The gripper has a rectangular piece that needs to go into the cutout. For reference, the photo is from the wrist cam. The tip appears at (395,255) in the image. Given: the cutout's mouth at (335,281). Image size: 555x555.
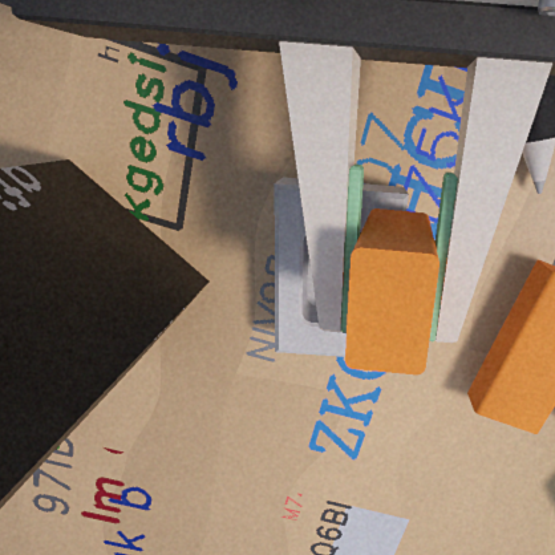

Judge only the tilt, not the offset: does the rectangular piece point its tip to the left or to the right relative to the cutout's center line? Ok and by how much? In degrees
4° right

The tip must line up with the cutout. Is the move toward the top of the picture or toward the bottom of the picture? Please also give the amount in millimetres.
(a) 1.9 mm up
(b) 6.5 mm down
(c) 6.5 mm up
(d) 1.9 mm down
b

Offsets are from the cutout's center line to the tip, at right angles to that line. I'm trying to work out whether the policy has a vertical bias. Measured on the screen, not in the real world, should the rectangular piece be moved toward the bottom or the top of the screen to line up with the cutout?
Bottom
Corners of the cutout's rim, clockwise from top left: (303,231), (371,236), (364,327), (301,322)
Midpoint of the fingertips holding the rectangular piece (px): (388,332)
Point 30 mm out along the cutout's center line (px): (327,324)
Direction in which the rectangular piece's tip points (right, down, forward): [0.06, -0.44, 0.90]
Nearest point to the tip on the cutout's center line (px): (334,283)
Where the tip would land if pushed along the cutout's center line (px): (395,253)
